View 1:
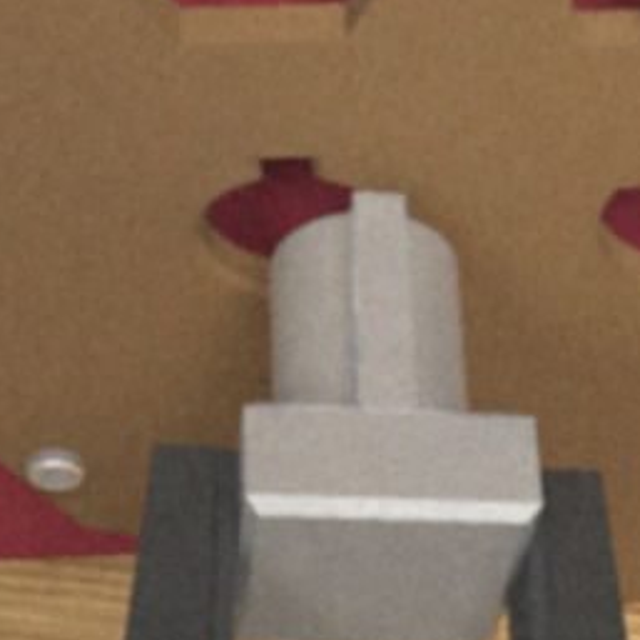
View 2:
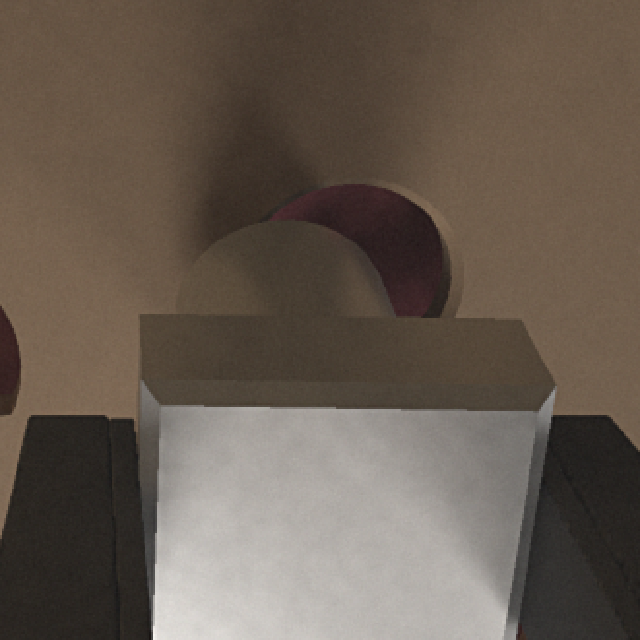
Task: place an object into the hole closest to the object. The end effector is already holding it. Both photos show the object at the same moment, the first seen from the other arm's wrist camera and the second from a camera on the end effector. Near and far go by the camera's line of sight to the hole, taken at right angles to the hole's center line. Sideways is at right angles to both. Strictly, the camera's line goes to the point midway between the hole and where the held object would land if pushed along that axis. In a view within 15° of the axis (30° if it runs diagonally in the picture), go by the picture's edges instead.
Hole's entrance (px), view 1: (298, 241)
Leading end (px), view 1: (364, 271)
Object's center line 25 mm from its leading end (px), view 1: (376, 535)
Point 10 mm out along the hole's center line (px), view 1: (297, 342)
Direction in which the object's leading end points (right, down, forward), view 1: [-0.12, -0.86, 0.50]
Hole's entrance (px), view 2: (347, 286)
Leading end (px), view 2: (280, 317)
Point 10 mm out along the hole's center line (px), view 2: (372, 347)
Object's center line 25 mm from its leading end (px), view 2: (324, 517)
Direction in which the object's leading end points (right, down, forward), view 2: [0.03, -0.43, 0.90]
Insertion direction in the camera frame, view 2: [0.01, -0.41, 0.91]
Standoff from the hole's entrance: 3.2 mm
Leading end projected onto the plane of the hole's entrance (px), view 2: (274, 298)
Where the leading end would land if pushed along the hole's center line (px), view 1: (363, 239)
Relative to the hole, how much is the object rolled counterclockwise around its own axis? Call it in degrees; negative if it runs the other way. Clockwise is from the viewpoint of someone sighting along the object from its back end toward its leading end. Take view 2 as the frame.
-11
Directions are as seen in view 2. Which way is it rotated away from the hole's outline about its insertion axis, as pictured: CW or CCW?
CW
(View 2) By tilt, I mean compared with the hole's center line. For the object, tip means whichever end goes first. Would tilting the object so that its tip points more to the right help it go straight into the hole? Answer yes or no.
no
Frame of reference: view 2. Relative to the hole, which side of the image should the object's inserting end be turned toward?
Left
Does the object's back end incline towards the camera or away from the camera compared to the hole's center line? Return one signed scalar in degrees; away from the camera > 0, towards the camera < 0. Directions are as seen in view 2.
1
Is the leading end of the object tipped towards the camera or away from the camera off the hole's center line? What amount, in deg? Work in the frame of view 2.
Towards, 1°
